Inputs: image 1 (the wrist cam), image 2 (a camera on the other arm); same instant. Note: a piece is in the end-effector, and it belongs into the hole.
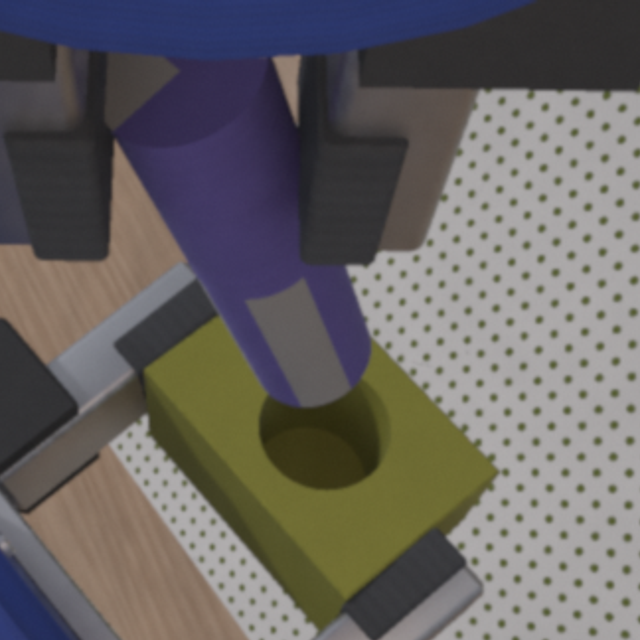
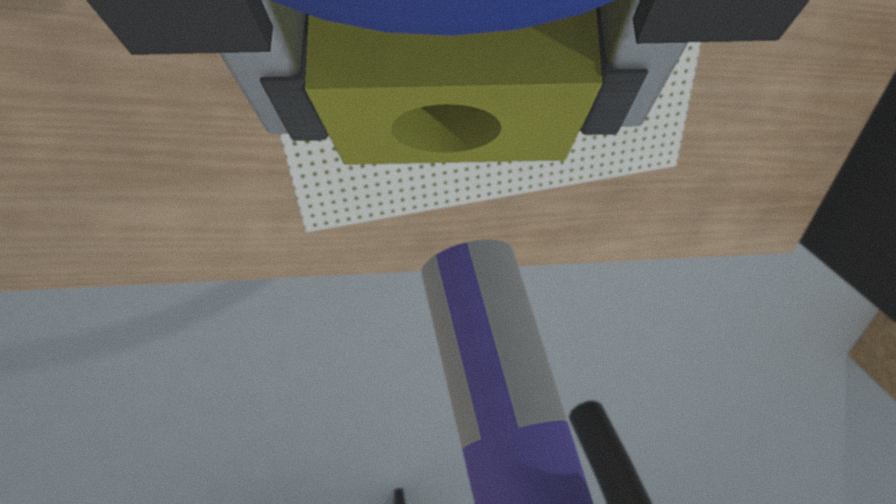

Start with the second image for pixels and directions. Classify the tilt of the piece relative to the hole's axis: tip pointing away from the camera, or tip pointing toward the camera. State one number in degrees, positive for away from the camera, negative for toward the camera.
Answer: 13
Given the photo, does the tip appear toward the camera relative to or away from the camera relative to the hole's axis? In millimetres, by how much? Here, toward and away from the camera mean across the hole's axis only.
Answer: Toward, 4.3 mm
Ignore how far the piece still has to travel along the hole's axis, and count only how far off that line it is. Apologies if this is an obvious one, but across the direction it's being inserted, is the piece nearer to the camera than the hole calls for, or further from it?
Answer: nearer
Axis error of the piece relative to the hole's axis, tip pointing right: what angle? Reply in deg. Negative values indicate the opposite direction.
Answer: -13
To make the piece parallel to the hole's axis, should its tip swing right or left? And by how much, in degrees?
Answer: Right, 13°
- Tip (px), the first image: (311, 351)
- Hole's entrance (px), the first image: (324, 427)
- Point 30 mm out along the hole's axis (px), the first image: (346, 358)
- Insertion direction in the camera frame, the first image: [-0.02, 0.32, 0.95]
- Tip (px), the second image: (467, 263)
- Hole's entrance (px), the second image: (446, 130)
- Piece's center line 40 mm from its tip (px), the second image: (522, 464)
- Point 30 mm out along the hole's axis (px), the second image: (448, 260)
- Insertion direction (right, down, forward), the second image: [-0.01, -0.97, 0.24]
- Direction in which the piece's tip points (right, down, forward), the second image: [-0.23, -0.87, 0.44]
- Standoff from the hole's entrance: 31.7 mm
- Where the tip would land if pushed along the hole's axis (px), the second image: (464, 121)
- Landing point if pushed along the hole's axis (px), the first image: (293, 425)
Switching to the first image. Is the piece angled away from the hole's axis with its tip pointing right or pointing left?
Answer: Right
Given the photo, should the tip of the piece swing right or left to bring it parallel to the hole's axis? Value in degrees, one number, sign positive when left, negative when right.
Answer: 18
